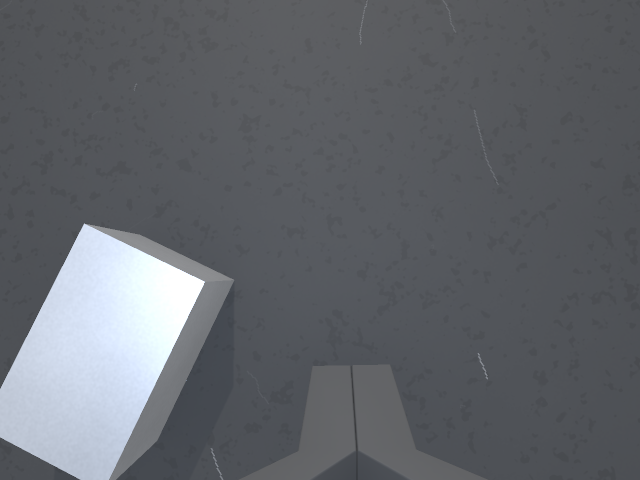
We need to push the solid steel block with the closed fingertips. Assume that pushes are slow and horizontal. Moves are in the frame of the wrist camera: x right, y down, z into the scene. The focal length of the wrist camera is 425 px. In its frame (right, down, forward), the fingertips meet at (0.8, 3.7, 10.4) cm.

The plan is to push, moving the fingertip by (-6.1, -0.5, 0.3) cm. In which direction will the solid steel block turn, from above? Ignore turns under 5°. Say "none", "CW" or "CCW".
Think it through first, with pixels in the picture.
The push goes from (351, 389) to (107, 365).
In the picture, it goes mostly left.
The center of mass is at (124, 343). Projected to the push's height, it's at (133, 340).
The push's line passes below the center of mass.
Pushing left, below the center of mass, turns it clockwise.
Answer: CW
